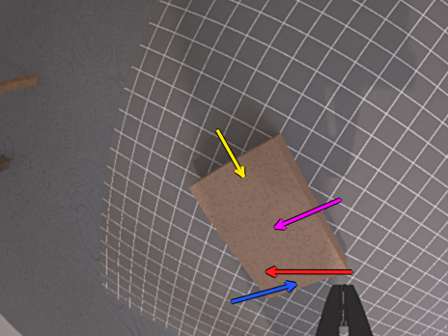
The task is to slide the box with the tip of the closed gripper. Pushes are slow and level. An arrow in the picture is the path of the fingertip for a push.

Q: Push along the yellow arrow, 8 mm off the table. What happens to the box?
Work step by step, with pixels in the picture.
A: The push goes from (217, 130) to (243, 175).
In the picture, it goes mostly down.
The center of mass is at (271, 225).
The push's line passes through the center of mass.
Pushing down, through the center of mass, slides it with almost no turn.
Answer: It slides along with almost no turn.
